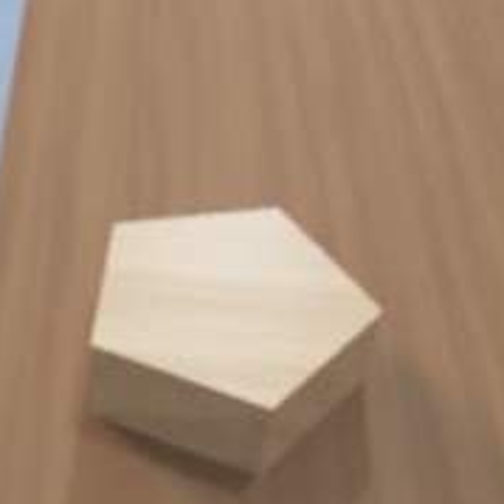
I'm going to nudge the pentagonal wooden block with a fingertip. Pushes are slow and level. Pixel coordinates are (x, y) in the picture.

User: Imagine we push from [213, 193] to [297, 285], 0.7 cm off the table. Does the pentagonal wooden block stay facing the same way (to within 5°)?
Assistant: No
